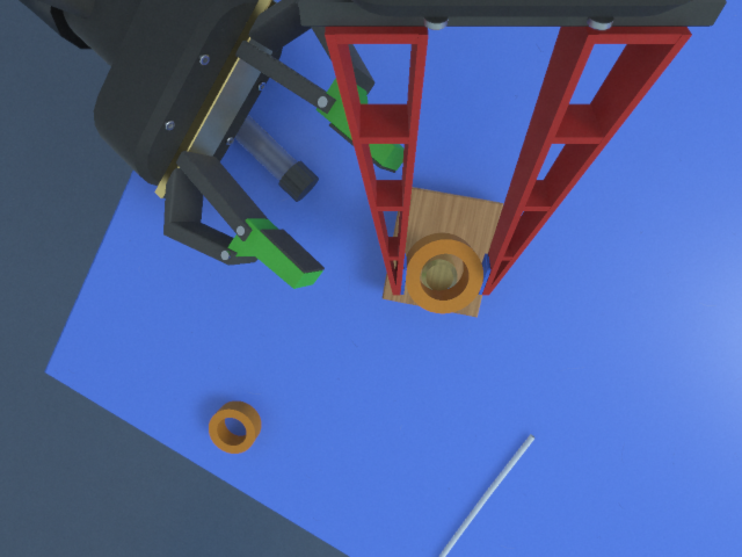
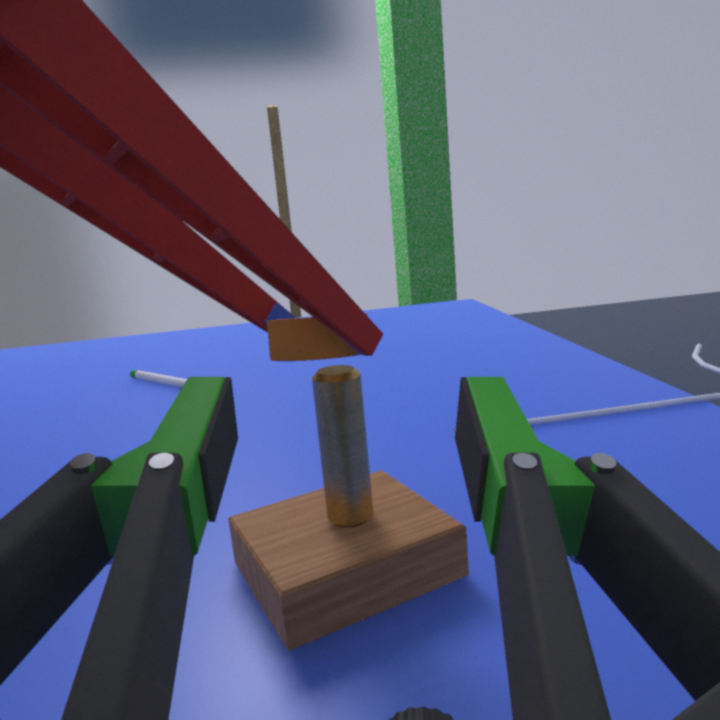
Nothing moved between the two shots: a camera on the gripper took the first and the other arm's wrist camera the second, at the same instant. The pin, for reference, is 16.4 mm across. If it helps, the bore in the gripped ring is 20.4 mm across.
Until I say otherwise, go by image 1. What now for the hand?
Swing the gripped ring's rear end 6.7° to the left and 6.1° toward the top of the picture, pivoting on its leading end. Shift the gripped ring 5.4 mm toward the bottom of the picture. Then guide it straight on.
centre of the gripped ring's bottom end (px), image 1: x=440, y=268
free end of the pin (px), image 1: x=439, y=277
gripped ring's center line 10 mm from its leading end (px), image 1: x=443, y=275
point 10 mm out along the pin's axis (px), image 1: x=440, y=282
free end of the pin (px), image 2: x=335, y=369
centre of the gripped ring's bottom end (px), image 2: x=320, y=355
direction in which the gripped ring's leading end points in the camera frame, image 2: [0.07, 1.00, 0.07]
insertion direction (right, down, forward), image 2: [0.09, 0.97, 0.22]
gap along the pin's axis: 5.8 mm
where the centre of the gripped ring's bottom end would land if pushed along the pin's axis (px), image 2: x=322, y=373
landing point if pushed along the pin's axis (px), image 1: x=439, y=266
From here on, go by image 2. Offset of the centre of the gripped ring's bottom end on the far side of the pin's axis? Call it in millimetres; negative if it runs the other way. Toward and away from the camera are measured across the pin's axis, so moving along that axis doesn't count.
-2.9
